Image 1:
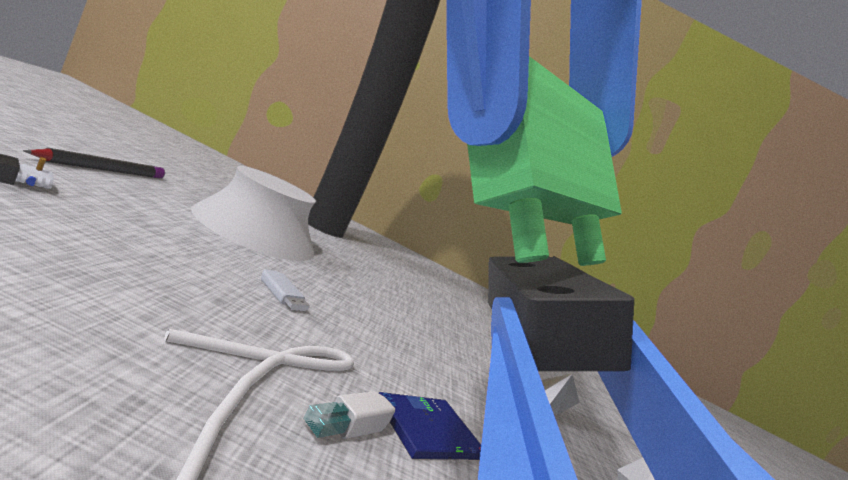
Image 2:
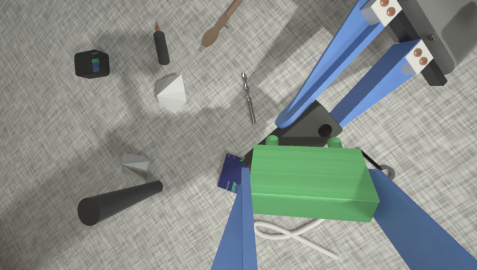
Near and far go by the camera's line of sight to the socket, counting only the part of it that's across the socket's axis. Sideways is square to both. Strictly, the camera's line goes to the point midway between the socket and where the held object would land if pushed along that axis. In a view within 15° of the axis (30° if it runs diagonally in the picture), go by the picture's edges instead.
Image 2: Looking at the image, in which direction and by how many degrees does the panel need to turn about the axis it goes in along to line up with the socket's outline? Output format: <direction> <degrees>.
counterclockwise 41

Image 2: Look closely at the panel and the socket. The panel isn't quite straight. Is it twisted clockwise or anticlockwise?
clockwise

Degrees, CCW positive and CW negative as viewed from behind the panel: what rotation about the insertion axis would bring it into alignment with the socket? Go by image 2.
41°

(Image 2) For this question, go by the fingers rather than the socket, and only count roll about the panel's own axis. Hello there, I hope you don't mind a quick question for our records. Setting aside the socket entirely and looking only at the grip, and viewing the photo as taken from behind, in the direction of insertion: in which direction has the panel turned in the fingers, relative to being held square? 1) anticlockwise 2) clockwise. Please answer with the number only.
1

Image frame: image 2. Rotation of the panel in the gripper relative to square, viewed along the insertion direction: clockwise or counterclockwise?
Counterclockwise

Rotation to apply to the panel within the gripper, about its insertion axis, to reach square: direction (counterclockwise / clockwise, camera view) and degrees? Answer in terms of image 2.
clockwise, 4°

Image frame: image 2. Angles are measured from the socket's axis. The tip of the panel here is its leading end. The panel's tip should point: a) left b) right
a

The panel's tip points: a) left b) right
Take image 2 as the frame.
b

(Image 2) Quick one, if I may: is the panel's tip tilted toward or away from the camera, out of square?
Toward

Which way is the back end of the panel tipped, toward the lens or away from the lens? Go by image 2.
Away from the lens

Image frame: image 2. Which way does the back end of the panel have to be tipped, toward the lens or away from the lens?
Toward the lens

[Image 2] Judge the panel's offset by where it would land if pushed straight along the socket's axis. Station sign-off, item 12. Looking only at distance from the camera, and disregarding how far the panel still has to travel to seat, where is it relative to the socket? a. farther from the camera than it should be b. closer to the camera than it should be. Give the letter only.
b
